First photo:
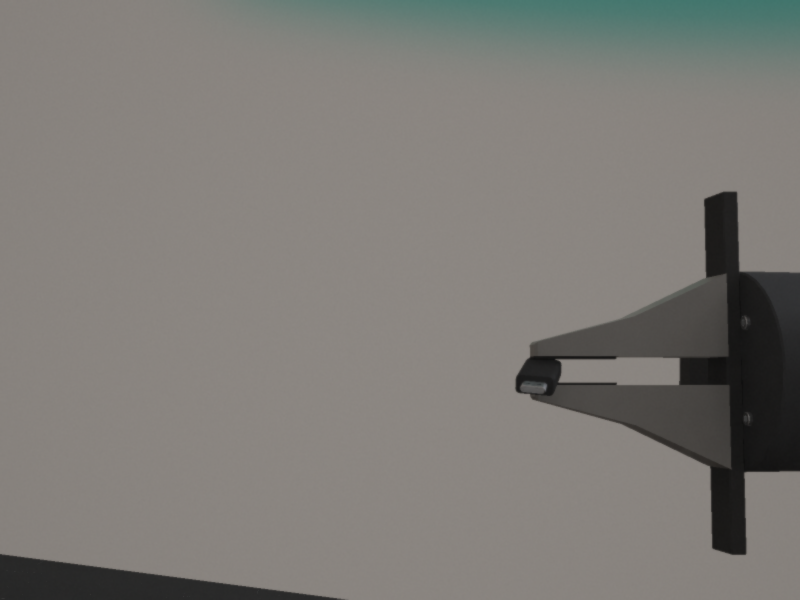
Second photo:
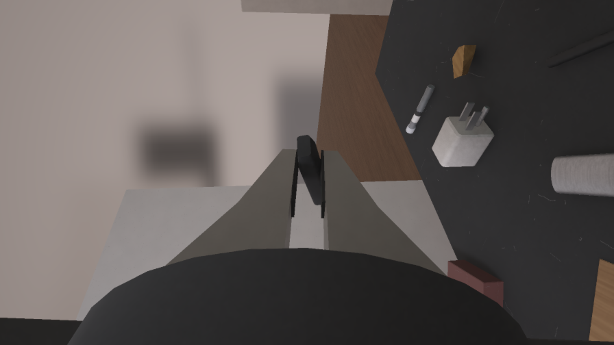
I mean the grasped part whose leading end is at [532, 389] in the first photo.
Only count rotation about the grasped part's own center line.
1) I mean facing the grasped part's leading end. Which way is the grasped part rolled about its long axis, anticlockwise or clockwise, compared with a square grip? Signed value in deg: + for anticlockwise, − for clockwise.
-5.2

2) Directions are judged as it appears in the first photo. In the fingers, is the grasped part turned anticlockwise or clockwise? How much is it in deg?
5.2° clockwise

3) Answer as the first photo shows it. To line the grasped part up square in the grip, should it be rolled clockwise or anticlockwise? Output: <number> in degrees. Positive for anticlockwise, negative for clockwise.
5.2
